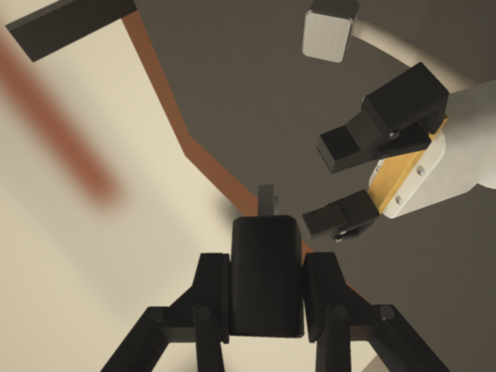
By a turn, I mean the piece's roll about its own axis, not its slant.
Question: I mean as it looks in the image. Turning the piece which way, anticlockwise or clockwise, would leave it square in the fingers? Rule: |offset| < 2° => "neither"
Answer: clockwise

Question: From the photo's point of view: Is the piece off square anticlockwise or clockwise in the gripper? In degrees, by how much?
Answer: anticlockwise, 14°
